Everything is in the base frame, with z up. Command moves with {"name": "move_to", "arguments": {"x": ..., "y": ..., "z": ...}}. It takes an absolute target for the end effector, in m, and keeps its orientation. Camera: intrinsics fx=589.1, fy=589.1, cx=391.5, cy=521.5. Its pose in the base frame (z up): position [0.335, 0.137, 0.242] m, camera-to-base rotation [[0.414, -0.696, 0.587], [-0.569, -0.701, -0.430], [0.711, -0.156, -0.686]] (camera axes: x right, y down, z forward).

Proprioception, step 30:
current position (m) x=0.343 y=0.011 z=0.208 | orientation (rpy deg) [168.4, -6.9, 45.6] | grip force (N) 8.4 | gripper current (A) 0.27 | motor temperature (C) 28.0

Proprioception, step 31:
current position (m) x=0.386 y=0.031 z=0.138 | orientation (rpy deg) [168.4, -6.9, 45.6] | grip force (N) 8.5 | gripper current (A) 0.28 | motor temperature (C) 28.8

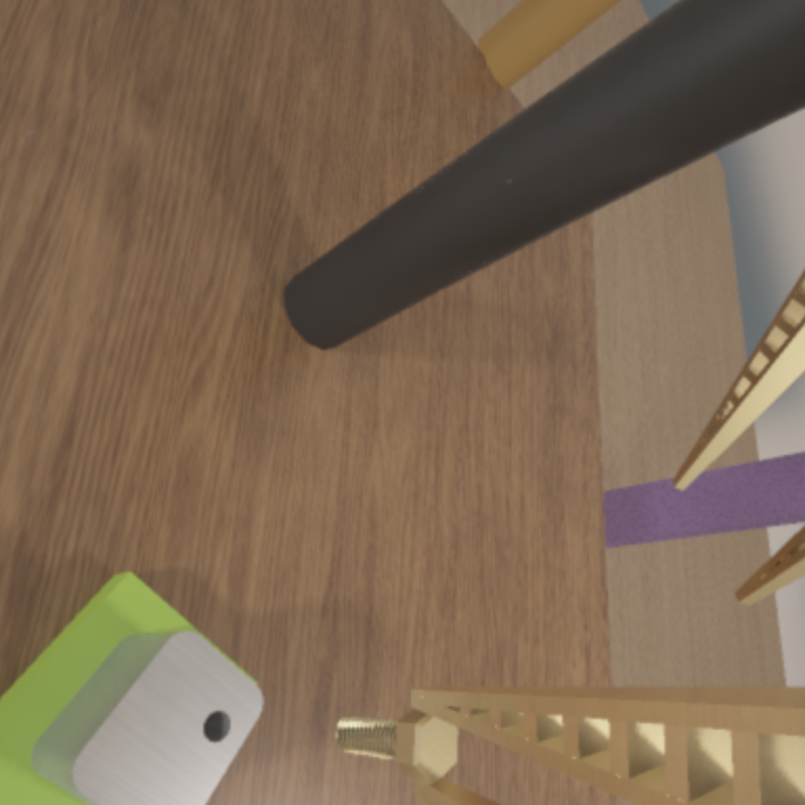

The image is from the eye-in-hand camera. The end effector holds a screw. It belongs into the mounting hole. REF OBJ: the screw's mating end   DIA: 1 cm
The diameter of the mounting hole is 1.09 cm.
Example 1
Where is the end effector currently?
x=0.386 y=0.031 z=0.138
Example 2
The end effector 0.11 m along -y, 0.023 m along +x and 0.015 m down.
{"name": "move_to", "arguments": {"x": 0.409, "y": -0.079, "z": 0.123}}
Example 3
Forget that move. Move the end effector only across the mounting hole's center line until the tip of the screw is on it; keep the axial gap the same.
{"name": "move_to", "arguments": {"x": 0.382, "y": 0.031, "z": 0.138}}
